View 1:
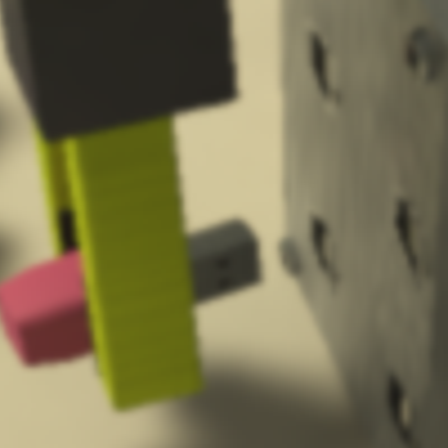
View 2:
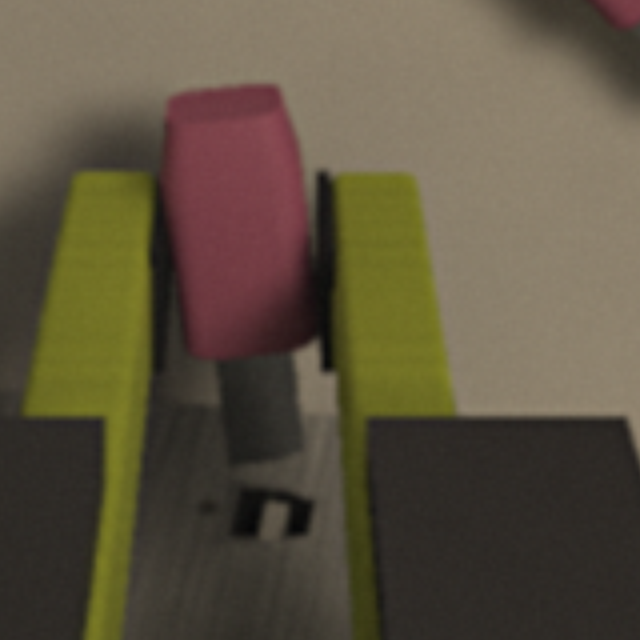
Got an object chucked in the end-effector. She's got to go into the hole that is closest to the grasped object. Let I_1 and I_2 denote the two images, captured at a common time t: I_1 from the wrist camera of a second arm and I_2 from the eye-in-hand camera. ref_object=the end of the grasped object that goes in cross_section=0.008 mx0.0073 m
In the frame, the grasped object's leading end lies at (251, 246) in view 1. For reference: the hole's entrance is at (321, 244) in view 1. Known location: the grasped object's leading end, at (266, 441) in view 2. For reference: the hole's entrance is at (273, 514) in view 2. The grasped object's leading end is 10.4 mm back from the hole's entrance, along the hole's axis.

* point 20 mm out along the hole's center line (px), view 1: (186, 276)
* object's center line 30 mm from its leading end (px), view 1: (49, 314)
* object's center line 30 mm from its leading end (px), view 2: (230, 159)
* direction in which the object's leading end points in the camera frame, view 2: [0.11, 0.96, 0.27]
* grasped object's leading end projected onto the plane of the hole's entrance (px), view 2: (266, 533)
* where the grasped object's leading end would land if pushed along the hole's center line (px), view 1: (321, 229)
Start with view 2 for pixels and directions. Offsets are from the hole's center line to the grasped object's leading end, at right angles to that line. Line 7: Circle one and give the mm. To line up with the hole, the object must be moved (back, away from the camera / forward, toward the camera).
Back, away from the camera, 3.2 mm
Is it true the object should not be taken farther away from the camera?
No
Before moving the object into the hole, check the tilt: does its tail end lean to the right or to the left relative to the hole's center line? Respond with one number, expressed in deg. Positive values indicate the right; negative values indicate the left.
-7
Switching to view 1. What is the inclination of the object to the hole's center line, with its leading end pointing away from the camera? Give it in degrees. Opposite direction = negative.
4
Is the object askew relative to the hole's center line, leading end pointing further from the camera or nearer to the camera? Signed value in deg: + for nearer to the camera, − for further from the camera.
-4
